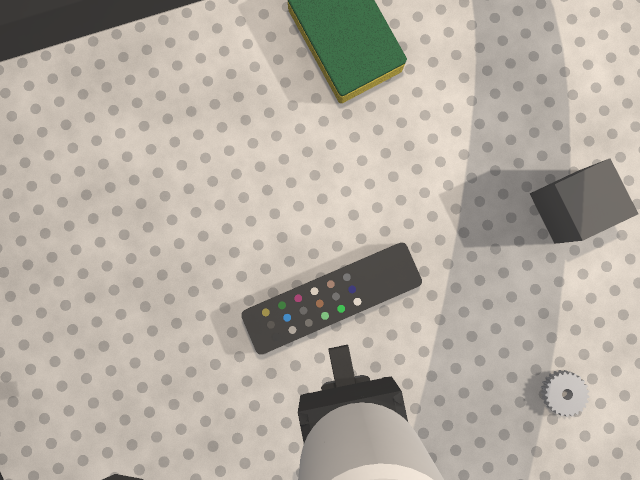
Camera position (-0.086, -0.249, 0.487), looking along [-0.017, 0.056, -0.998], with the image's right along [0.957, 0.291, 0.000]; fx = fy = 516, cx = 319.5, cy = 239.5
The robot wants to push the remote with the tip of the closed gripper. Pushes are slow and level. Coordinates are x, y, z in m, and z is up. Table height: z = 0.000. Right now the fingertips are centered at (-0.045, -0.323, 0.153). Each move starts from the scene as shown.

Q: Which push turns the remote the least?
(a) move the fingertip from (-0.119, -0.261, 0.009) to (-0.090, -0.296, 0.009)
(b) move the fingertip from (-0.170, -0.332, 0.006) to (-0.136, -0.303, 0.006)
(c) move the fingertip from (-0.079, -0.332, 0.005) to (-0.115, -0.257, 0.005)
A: (b)

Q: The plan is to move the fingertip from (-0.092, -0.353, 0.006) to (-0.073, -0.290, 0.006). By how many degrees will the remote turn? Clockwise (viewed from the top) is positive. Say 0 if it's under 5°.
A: 12

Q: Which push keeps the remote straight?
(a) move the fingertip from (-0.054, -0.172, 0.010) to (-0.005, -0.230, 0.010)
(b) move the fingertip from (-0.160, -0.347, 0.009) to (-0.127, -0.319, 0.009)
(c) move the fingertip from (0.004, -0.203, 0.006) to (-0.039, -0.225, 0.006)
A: (b)

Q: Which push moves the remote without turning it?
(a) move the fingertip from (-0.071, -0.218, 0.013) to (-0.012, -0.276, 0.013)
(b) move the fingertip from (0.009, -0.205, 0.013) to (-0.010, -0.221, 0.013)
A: (b)
